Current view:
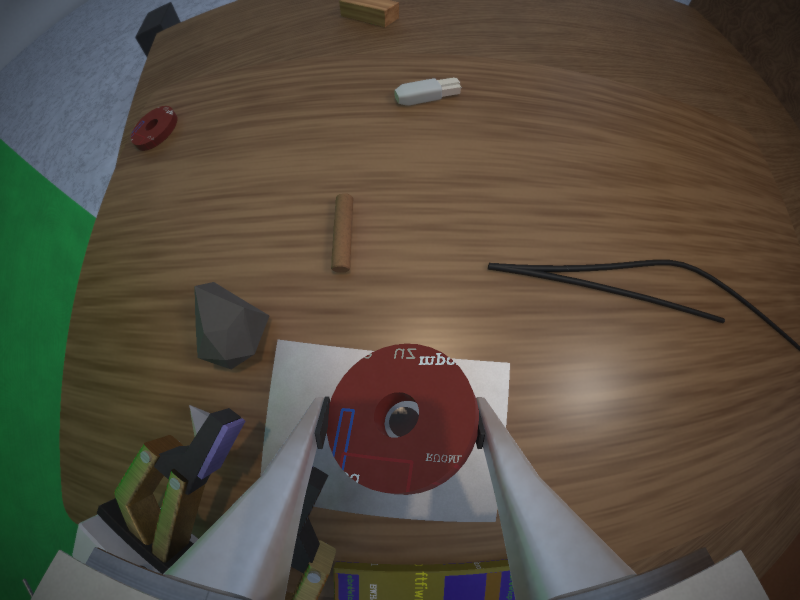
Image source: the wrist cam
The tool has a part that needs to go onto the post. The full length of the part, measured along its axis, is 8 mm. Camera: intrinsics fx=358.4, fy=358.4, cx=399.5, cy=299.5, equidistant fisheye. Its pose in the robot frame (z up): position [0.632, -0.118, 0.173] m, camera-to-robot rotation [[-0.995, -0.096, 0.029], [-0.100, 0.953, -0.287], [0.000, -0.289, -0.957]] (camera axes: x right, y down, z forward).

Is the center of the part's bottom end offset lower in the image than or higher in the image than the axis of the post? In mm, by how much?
higher, 0.9 mm
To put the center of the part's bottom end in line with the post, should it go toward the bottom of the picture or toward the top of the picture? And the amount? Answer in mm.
down, 0.9 mm
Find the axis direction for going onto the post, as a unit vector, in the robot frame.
[0.00, 0.00, -1.00]
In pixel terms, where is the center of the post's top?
(404, 422)
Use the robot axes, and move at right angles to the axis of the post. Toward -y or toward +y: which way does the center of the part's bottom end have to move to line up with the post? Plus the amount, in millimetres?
+y, 0.9 mm
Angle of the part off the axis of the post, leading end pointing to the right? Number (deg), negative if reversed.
19
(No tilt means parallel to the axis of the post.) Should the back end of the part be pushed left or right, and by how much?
Right, 19°
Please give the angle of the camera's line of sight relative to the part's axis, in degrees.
23 deg
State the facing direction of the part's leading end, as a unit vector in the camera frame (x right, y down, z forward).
[0.32, 0.53, 0.78]
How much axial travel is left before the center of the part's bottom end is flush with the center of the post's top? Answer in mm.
Hard to tell from nearly end-on: about 11 to 24 mm. A look from the side would help.
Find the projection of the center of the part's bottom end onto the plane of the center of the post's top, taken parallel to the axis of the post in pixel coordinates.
(404, 419)
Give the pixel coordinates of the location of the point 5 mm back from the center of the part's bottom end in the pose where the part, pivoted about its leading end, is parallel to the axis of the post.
(405, 422)
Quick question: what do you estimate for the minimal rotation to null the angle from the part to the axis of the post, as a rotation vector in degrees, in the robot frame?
[-15, -21, 0]
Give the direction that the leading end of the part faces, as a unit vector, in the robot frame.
[-0.35, 0.25, -0.90]
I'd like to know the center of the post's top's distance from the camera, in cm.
12.1 cm
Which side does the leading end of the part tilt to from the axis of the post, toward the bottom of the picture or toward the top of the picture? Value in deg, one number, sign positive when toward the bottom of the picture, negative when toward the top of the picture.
17
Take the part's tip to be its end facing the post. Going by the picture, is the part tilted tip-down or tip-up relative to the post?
tip-down
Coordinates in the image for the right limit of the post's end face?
(420, 422)
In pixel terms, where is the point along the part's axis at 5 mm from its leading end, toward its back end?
(399, 417)
